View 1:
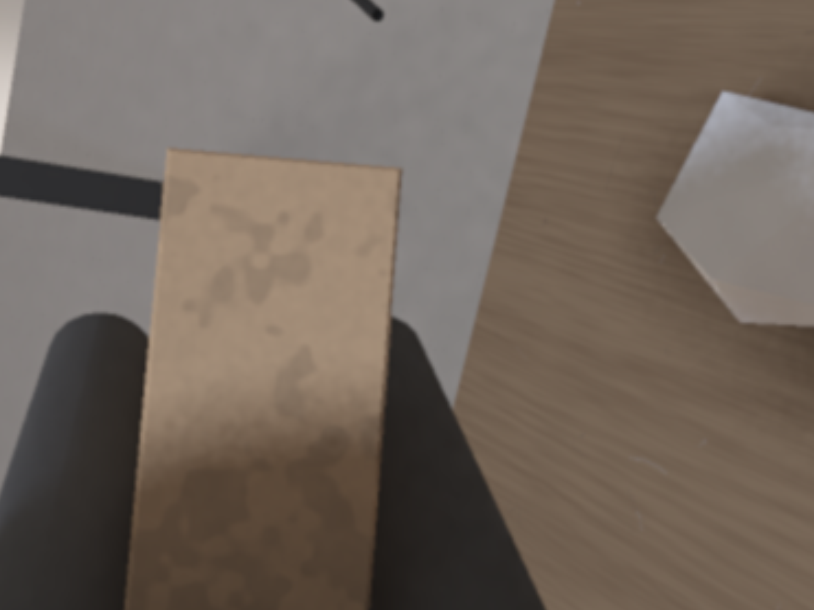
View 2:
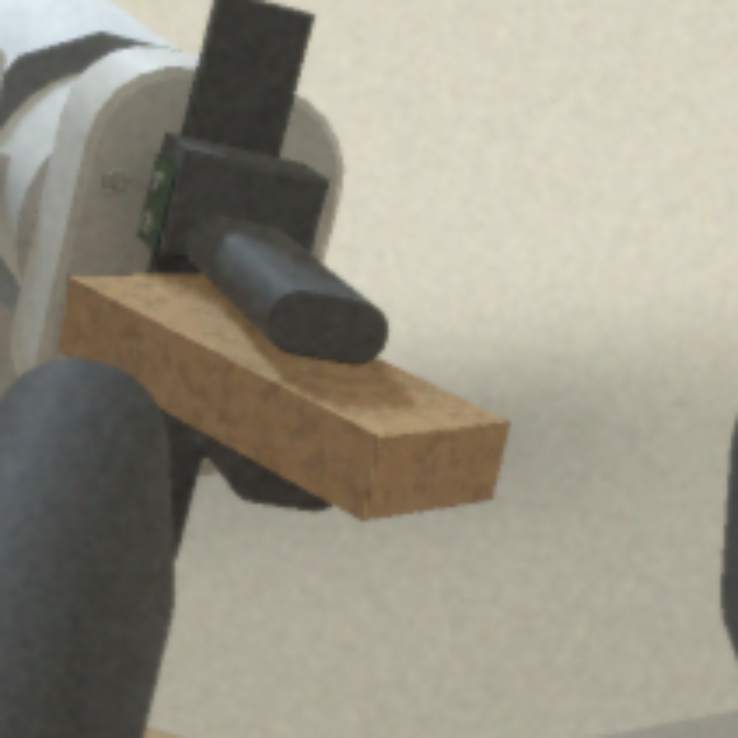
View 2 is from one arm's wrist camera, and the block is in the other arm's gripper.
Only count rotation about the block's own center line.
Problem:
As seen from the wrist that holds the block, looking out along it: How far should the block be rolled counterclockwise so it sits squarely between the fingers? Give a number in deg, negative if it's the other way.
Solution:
+5
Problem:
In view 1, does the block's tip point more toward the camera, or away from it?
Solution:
away
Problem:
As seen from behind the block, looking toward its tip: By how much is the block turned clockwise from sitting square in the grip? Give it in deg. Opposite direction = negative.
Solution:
+5
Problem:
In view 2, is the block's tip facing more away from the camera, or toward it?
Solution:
toward
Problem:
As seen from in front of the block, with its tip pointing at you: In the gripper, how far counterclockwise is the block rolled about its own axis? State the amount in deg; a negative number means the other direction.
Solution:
+5
